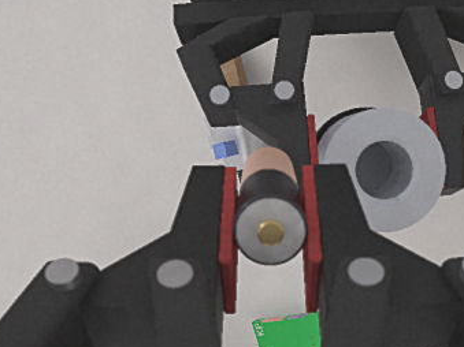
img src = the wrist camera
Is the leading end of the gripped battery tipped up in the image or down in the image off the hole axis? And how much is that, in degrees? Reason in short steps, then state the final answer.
Leading end at (268, 171)
30 mm back along its center line: (269, 206)
If it were straight, that would be at (269, 180)
The difference has a component of 26.1 px down in the image
At about 6.19 px/mm, that's 26.1 / 6.19 = 4.2 mm
Its tail end leans asin(4.2 / 30) = 8° that way, so its leading end points up in the image
Answer: 8° up

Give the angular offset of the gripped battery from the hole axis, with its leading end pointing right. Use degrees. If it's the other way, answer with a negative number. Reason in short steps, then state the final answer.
Leading end at (268, 171)
30 mm back along its center line: (269, 206)
If it were straight, that would be at (269, 180)
The difference has a component of 0.0 px right
At about 6.23 px/mm, that's 0.0 / 6.23 = 0.0 mm
Its tail end leans asin(0.0 / 30) = 0° that way
Answer: 0
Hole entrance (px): (385, 170)
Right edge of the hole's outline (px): (414, 170)
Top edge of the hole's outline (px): (385, 140)
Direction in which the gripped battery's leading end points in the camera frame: [0.00, -0.13, 0.99]
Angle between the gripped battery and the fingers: 29°
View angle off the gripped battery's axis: 11°

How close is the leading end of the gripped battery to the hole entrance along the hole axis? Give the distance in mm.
Hard to tell from nearly end-on: about 0 to 8 mm. A look from the side would settle it.
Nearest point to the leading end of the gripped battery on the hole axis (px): (388, 171)
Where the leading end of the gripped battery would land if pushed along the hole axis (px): (268, 170)
